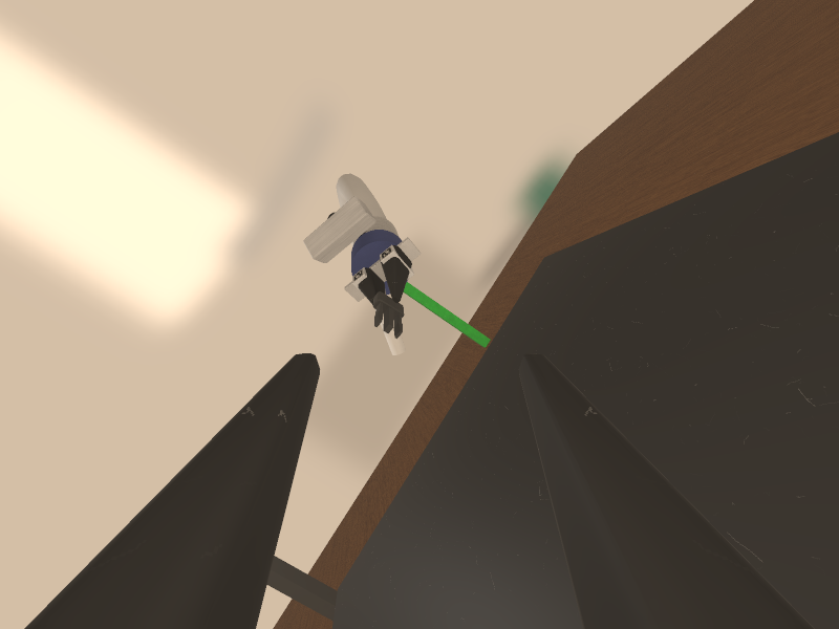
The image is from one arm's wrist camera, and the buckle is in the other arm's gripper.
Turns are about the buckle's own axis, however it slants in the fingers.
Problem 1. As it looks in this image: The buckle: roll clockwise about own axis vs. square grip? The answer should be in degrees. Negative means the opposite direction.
-15
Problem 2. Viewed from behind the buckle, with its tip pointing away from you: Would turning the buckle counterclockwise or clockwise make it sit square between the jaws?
counterclockwise
